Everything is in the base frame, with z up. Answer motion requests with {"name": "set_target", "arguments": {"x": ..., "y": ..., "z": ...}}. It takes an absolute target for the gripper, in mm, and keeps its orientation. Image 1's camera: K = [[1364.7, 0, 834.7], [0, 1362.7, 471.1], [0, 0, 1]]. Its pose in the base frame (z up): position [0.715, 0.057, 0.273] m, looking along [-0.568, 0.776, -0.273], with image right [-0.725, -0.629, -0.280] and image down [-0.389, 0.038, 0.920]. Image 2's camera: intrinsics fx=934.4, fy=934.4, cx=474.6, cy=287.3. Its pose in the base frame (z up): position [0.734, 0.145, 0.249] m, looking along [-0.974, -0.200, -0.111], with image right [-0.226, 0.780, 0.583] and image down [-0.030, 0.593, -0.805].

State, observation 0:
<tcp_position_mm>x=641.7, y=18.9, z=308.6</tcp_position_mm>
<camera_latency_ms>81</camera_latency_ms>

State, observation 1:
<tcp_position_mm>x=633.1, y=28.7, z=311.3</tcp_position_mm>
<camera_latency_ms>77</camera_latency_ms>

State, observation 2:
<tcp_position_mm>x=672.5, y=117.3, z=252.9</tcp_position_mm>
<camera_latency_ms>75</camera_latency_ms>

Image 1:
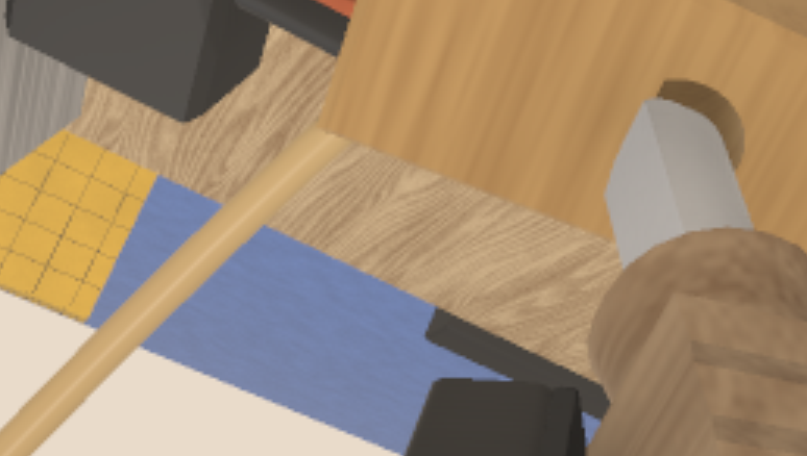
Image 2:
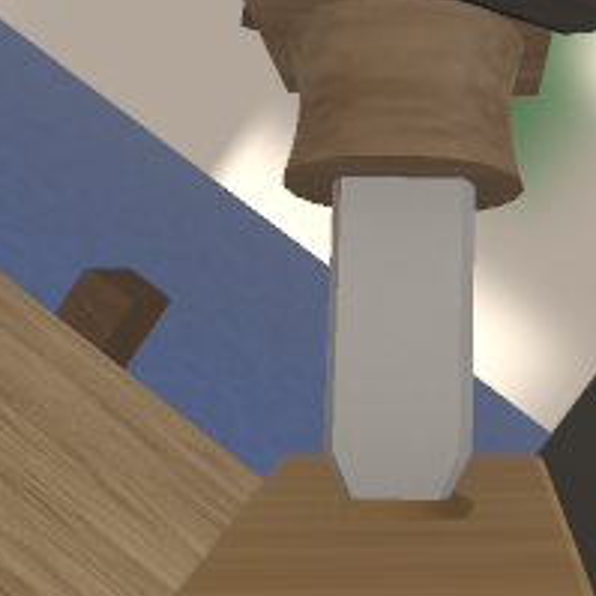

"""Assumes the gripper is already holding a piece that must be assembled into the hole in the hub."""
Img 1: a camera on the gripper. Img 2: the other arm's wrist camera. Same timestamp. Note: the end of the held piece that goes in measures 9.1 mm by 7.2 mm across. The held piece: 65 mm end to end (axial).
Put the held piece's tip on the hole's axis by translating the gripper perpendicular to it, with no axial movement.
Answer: {"name": "set_target", "arguments": {"x": 670.6, "y": 116.8, "z": 252.8}}
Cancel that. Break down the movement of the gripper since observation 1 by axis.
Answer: x=39.4, y=88.6, z=-58.4
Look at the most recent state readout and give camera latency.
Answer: 75 ms
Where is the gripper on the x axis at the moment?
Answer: 672.5
